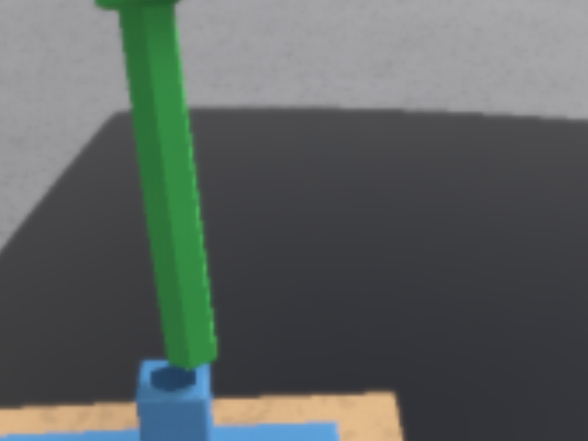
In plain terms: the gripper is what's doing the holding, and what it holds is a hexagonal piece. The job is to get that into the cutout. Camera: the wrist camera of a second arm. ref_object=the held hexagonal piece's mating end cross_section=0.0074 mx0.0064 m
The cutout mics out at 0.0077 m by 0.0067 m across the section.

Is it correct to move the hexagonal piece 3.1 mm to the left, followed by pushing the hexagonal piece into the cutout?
No. Swing the hexagonal piece's rear end 2.1 deg to the right, pivoting on its lower end. Then make that move, and guide it straight in.

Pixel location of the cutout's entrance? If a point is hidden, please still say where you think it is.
[172, 377]

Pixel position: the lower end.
[192, 357]

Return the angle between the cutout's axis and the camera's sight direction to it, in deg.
58.2 deg

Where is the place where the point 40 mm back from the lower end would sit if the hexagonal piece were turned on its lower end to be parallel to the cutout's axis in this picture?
[167, 78]

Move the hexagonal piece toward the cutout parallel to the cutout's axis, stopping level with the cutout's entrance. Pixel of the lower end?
[194, 377]

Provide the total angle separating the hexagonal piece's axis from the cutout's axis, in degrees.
2.6 deg
